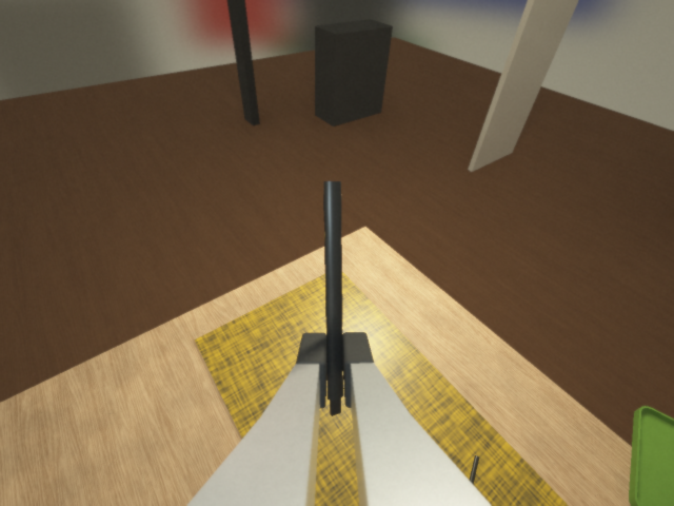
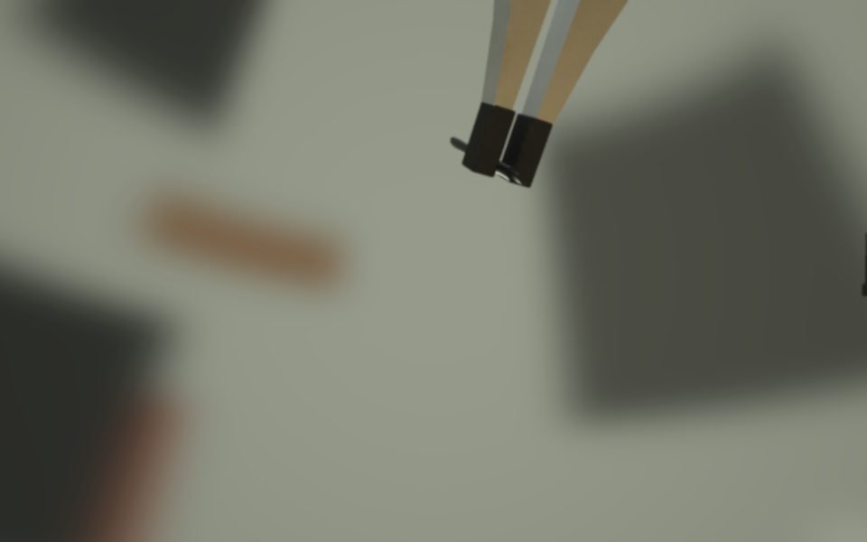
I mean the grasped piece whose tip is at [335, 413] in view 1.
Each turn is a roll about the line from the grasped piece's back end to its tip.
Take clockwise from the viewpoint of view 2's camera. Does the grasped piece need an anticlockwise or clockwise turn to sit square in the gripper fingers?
Anticlockwise

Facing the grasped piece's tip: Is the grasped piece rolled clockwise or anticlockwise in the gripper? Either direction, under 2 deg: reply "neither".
Clockwise

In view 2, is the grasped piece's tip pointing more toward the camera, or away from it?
Toward
